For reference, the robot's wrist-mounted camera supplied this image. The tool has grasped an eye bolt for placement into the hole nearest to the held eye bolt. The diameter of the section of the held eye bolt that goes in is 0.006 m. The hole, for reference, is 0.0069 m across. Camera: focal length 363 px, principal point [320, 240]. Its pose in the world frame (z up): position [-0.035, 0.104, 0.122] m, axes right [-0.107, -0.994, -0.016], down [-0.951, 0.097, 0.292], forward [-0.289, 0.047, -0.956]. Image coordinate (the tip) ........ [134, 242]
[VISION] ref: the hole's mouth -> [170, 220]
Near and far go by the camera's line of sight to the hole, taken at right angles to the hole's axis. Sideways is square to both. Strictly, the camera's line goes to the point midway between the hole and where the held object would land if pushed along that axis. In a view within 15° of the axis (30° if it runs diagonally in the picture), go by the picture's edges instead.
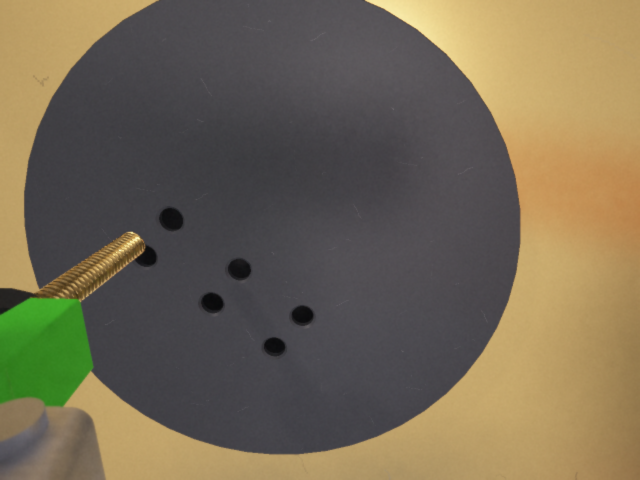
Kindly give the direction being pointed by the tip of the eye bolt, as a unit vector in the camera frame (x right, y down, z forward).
[0.17, -0.44, 0.88]

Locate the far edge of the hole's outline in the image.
[160, 226]

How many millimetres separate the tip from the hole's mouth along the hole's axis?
20.4 mm

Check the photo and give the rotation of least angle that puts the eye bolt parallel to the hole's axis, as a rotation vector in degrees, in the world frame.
[10, 8, 0]

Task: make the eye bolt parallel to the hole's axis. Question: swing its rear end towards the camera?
Yes

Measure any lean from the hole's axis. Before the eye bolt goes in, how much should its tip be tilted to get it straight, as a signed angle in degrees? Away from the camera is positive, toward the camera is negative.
+12°

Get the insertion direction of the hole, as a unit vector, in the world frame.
[0.00, 0.00, -1.00]

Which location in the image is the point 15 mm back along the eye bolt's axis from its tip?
[86, 277]

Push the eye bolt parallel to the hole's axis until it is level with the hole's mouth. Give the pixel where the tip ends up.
[170, 221]

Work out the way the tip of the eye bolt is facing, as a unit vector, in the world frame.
[0.15, -0.17, -0.97]

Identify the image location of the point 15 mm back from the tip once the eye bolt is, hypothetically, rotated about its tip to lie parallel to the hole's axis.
[94, 266]

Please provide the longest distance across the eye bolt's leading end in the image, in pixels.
26

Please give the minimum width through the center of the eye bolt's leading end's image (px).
19
